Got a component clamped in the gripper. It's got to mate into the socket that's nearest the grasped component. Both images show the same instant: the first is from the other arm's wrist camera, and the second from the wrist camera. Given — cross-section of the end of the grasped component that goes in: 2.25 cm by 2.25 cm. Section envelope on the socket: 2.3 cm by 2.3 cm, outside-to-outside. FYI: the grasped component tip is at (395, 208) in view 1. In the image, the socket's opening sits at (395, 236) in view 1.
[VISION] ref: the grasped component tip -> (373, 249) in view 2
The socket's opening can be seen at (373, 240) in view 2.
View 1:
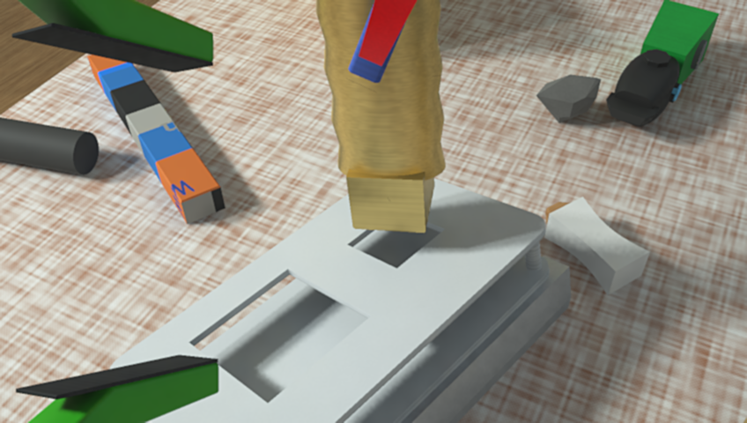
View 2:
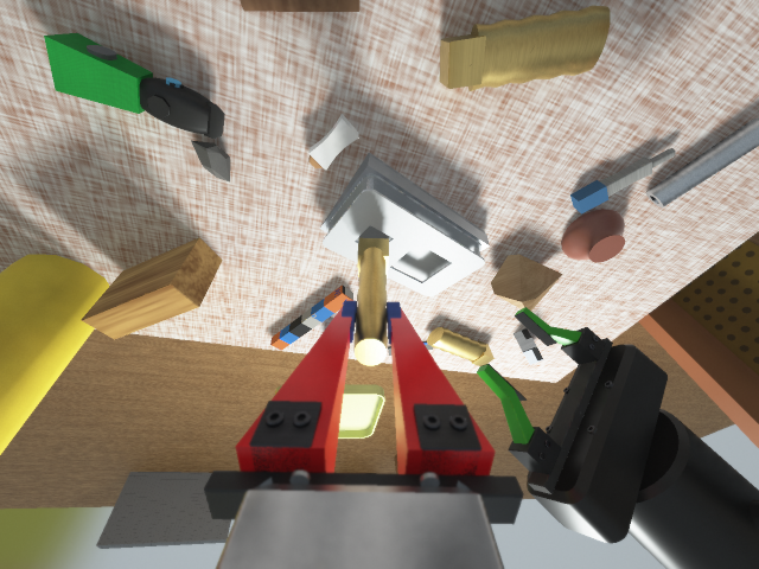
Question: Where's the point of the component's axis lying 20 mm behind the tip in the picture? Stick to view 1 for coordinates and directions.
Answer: (390, 157)

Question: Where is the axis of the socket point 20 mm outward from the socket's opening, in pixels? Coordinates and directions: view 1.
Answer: (384, 186)

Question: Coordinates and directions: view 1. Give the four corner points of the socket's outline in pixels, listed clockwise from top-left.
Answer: (347, 244), (394, 208), (445, 229), (397, 268)

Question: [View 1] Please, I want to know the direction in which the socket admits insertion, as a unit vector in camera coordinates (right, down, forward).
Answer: [0.19, 0.80, 0.56]

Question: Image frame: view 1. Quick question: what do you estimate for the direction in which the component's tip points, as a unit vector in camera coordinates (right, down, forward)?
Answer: [0.09, 0.78, 0.63]

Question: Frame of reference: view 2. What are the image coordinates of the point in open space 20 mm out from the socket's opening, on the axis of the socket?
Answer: (372, 258)

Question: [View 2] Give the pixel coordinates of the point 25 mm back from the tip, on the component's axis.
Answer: (372, 271)

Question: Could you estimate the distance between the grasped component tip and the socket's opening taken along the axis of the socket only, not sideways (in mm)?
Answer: 12 mm

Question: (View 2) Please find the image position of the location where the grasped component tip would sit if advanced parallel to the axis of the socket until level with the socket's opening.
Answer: (374, 238)

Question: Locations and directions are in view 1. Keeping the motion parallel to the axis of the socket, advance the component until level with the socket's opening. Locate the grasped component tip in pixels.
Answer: (401, 237)

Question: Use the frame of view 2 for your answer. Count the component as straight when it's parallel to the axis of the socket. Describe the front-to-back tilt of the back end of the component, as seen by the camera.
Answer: Leaning toward the camera

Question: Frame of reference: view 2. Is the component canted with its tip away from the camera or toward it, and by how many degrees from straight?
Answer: Tip away from the camera, 7°

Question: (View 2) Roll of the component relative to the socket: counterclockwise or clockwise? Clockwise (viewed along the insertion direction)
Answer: Counterclockwise

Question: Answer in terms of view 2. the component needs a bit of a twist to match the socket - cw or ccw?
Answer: cw

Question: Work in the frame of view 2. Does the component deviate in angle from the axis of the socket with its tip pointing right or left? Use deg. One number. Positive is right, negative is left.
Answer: -2

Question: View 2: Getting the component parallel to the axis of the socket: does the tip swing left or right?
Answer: Right

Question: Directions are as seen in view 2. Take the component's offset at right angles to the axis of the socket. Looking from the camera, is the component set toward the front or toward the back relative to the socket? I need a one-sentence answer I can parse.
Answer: It is set toward the front.

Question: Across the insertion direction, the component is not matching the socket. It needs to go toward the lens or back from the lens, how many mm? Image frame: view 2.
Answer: Back from the lens, 2 mm.

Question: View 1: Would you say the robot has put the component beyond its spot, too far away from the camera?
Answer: No

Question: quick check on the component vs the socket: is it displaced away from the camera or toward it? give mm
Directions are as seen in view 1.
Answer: toward the camera, 1 mm
